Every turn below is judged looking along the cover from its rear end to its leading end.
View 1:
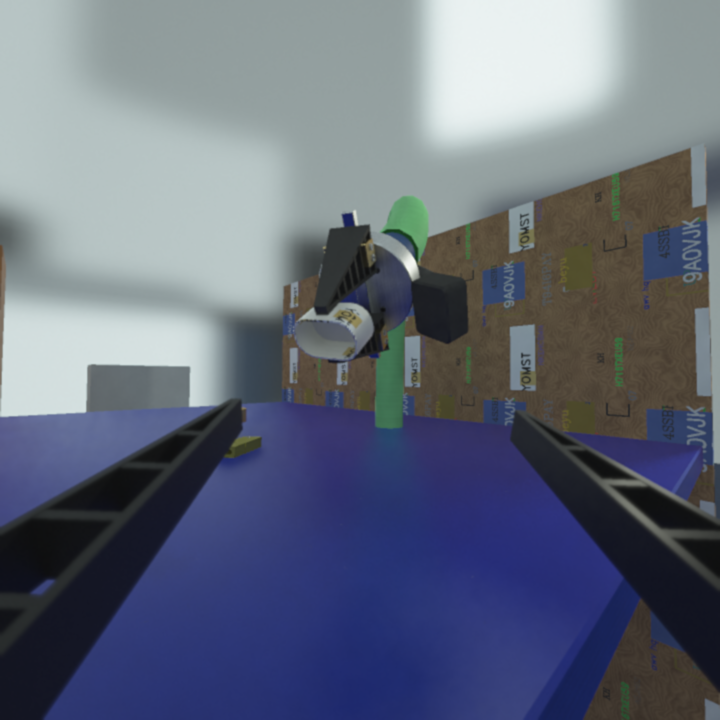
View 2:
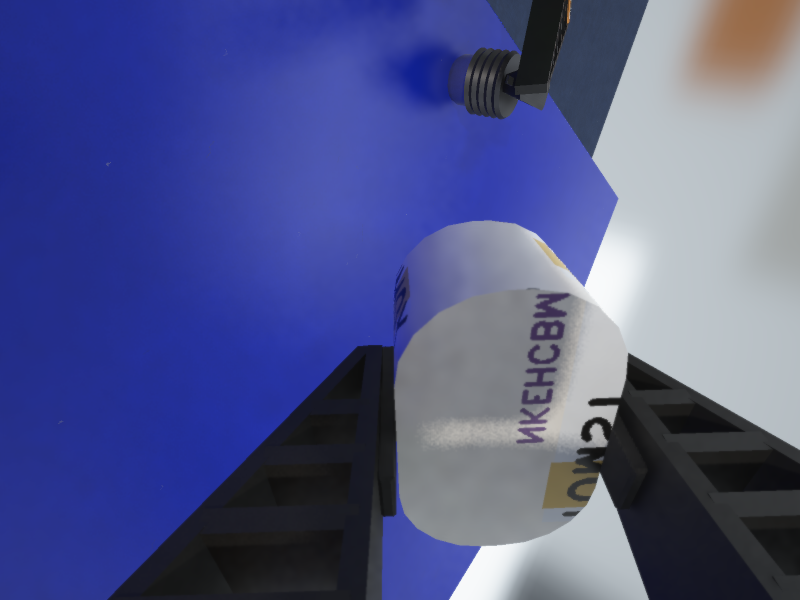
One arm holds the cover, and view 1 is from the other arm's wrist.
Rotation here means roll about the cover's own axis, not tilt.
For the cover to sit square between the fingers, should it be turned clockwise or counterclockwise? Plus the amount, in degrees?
0°
